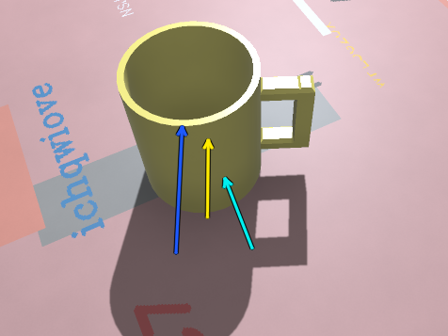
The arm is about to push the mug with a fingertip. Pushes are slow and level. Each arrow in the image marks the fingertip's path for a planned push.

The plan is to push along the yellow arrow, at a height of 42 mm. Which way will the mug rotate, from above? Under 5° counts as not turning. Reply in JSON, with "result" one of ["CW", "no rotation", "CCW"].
{"result": "no rotation"}
